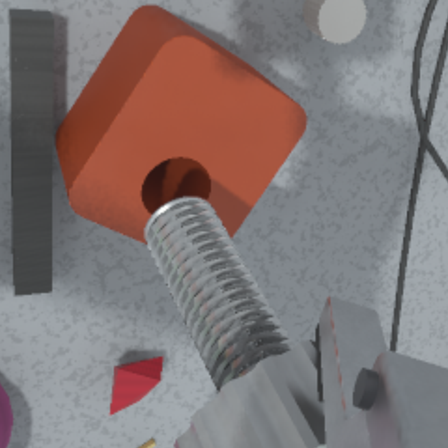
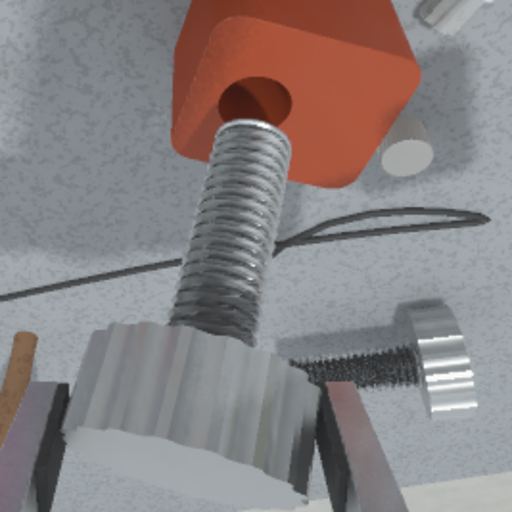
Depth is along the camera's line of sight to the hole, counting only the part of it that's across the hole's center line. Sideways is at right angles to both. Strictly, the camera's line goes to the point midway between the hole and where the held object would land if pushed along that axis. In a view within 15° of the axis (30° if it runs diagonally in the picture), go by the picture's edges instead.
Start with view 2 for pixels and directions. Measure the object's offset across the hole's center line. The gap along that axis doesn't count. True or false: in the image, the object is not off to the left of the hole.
False
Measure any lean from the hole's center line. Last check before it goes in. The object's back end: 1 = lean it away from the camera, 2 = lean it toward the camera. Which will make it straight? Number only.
2
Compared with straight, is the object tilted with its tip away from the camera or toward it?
It's tilted with its tip toward the camera.
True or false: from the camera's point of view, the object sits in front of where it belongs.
True
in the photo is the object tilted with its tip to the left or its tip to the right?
right
